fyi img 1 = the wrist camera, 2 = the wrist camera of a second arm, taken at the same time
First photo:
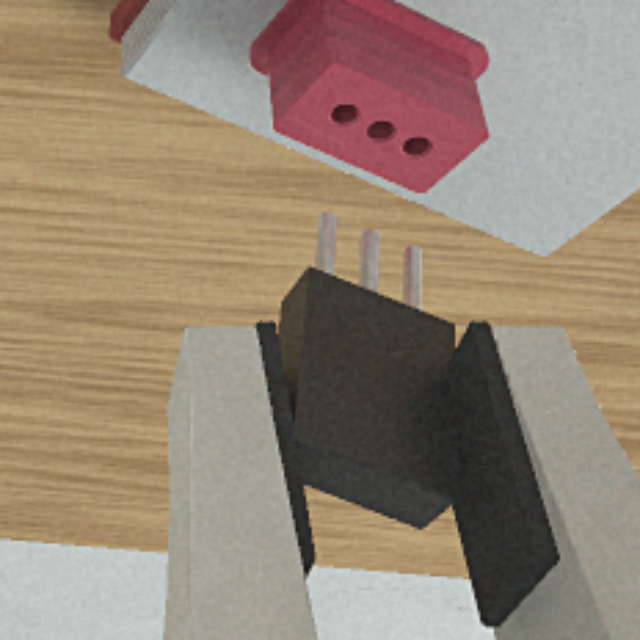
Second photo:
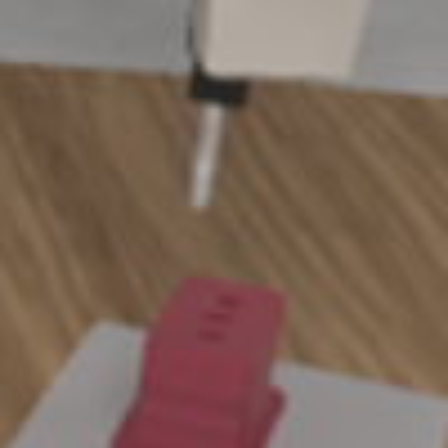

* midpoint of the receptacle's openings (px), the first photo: (380, 132)
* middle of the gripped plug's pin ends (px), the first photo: (370, 235)
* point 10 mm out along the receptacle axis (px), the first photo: (391, 196)
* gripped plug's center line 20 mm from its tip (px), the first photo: (364, 374)
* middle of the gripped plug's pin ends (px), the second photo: (198, 199)
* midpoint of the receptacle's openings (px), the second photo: (218, 315)
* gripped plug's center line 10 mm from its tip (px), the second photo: (214, 107)
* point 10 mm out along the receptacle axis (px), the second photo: (231, 229)
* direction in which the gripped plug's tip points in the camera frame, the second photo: [-0.14, 0.92, 0.37]
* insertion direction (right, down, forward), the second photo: [-0.09, 0.85, 0.52]
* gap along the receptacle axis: 12.6 mm
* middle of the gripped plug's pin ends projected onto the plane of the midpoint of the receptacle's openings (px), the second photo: (181, 307)
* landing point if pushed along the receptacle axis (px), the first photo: (358, 154)
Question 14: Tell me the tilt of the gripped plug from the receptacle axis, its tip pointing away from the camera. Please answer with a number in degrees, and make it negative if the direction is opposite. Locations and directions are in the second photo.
-10
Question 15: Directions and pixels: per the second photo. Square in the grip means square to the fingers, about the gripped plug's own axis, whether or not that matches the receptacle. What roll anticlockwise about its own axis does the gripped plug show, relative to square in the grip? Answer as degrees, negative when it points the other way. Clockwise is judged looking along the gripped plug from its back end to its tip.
-17
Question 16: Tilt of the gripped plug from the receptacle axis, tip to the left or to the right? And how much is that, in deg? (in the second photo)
1° left
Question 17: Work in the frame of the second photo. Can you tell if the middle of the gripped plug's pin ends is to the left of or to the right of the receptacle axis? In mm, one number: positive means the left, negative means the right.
+4.0
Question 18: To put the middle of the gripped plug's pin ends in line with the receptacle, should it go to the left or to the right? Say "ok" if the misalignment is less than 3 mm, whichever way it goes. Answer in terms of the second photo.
right
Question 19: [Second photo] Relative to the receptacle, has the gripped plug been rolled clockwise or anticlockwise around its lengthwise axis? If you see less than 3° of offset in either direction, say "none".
anticlockwise
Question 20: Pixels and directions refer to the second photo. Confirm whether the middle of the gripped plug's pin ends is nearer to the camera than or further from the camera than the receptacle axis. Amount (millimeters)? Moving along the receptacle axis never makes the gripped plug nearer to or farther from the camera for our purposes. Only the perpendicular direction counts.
0.5 mm further
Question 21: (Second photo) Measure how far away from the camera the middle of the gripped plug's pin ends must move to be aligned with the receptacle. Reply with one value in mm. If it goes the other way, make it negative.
-0.5
